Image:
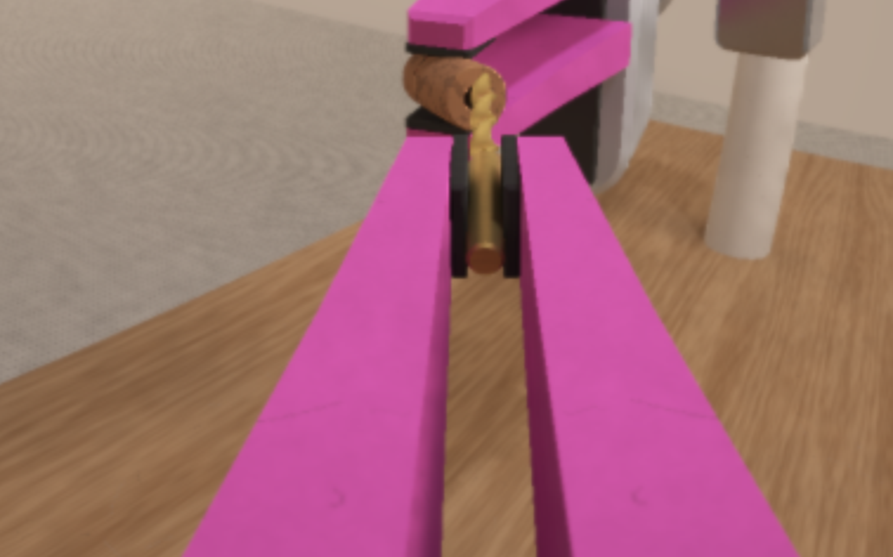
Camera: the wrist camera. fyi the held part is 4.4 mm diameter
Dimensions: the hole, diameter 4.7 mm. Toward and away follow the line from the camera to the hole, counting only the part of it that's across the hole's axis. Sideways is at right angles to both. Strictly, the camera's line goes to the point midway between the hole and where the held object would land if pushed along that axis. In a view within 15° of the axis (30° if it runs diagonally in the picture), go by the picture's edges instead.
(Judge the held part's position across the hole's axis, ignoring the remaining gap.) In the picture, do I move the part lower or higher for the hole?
Move it lower in the picture.
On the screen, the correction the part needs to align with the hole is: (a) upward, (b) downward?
(b) downward
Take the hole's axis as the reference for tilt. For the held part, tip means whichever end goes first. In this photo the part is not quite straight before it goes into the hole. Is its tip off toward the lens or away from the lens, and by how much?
Away from the lens, 17°
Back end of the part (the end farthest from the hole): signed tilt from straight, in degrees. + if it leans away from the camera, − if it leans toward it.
-17°
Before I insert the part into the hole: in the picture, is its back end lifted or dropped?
Dropped
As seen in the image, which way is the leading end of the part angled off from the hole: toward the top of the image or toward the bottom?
top
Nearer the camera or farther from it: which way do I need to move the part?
Farther from it.
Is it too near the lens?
Yes
